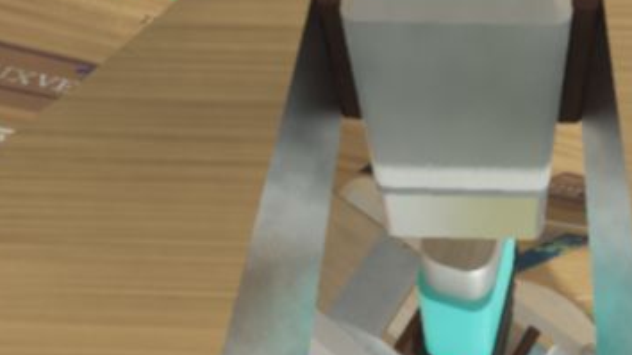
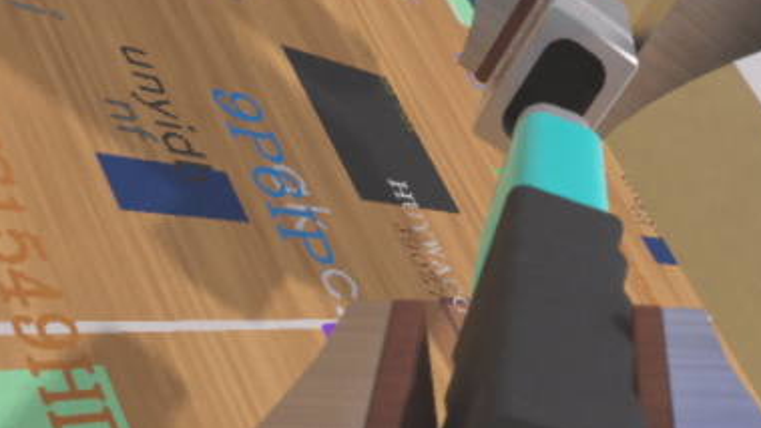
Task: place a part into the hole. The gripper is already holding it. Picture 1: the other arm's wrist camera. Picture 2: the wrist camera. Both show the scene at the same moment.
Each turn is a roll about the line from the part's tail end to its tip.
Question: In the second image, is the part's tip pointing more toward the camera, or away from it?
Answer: away
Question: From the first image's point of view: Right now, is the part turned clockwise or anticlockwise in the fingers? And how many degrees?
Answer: anticlockwise, 18.6°
